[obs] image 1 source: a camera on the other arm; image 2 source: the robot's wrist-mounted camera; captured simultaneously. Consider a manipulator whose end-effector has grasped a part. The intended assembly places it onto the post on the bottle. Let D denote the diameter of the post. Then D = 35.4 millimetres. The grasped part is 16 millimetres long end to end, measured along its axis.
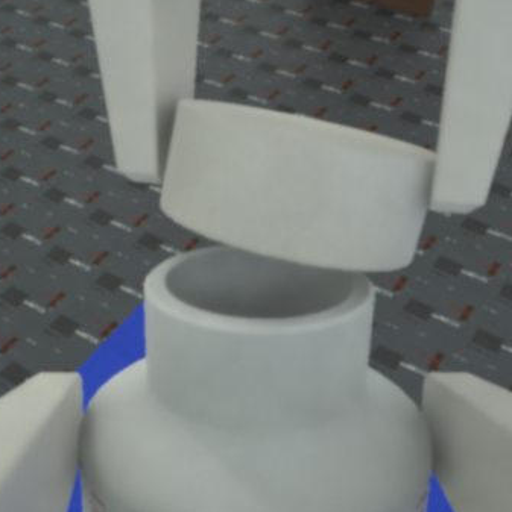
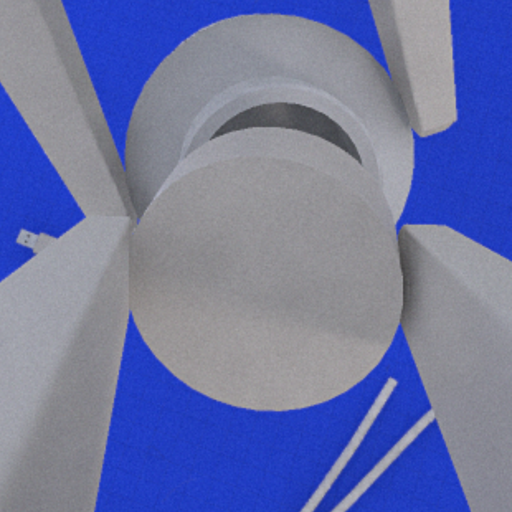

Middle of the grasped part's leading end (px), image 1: [284, 228]
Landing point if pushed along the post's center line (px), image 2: [268, 236]
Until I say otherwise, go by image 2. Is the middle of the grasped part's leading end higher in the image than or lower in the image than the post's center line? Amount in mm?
8.6 mm lower
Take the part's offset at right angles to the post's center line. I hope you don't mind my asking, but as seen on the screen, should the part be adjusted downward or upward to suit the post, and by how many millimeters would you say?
Upward, 8.6 mm
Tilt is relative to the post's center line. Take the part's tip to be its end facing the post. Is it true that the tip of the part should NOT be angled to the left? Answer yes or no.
no
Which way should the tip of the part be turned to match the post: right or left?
Left
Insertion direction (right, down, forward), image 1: [0.00, 0.92, 0.40]
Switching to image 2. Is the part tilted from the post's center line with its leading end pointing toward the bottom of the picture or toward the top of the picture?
Up
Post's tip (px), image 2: [279, 187]
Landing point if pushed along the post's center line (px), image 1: [282, 262]
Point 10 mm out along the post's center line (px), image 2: [285, 200]
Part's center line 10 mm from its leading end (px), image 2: [264, 271]
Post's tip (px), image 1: [258, 279]
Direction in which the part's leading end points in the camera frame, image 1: [-0.19, 0.93, 0.32]
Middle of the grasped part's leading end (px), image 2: [270, 245]
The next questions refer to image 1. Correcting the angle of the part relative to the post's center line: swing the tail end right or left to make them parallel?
Left
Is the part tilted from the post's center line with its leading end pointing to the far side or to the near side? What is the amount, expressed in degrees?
5° to the near side
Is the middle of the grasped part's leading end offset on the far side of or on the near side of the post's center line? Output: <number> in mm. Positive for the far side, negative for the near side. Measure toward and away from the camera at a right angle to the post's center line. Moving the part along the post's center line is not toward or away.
7.9
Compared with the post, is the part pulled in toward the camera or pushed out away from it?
Pushed out
